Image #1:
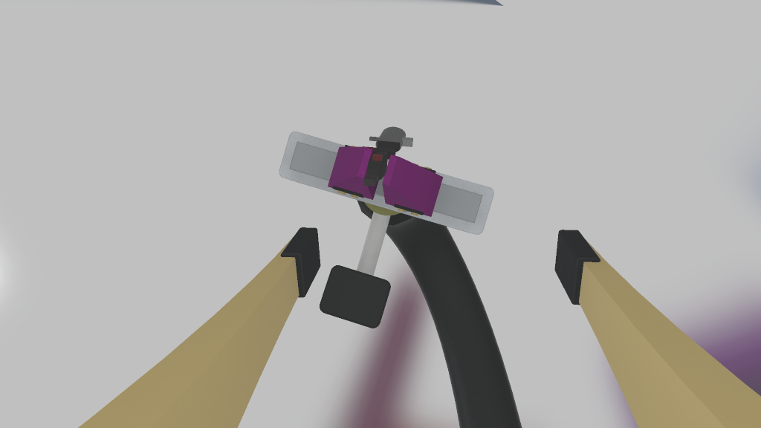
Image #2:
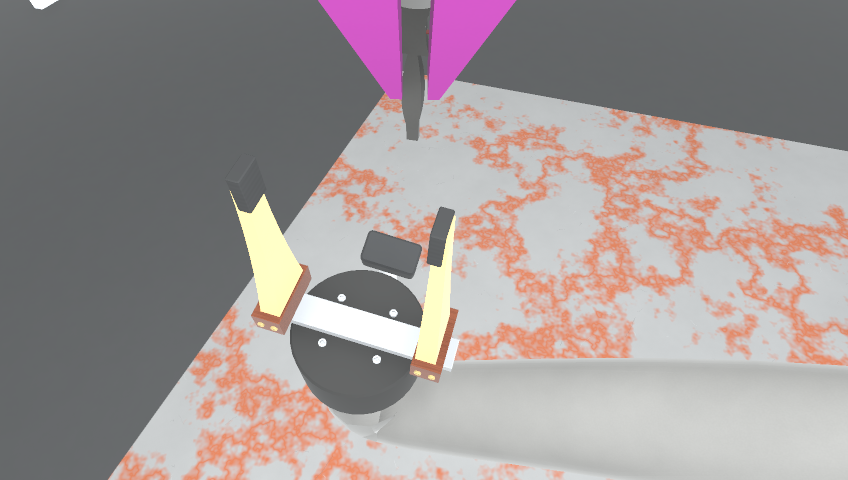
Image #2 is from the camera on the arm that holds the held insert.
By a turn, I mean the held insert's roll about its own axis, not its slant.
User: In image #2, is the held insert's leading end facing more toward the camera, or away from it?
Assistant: Away

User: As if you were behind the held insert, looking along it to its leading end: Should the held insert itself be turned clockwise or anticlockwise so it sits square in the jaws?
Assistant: Anticlockwise
